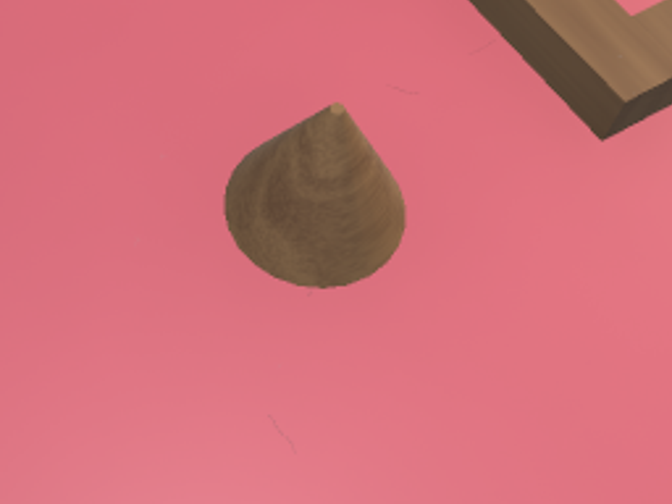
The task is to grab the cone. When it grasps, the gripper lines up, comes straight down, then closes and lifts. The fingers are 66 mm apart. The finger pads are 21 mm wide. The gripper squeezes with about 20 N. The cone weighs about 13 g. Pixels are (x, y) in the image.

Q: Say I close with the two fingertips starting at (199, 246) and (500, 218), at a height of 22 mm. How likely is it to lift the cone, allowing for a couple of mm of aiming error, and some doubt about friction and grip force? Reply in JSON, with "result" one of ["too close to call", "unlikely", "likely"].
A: {"result": "unlikely"}
